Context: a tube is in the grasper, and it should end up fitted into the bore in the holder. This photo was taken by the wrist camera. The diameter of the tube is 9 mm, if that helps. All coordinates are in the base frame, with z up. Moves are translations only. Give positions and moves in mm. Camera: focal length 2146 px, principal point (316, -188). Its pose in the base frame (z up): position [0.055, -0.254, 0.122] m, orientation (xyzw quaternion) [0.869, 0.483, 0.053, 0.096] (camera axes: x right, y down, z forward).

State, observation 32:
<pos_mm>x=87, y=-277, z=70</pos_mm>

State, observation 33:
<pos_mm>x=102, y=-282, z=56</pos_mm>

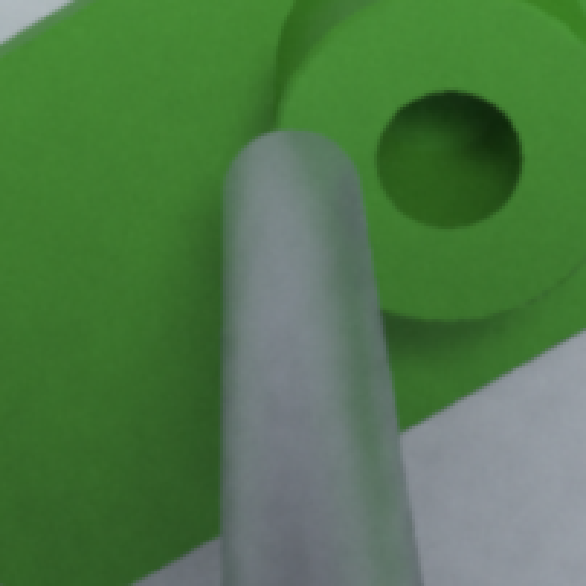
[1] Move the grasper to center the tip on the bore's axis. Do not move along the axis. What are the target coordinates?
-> x=105, y=-272, z=56
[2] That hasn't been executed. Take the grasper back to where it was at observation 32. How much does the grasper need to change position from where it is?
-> x=-15, y=5, z=14
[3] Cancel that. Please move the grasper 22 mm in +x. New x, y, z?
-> x=124, y=-282, z=56
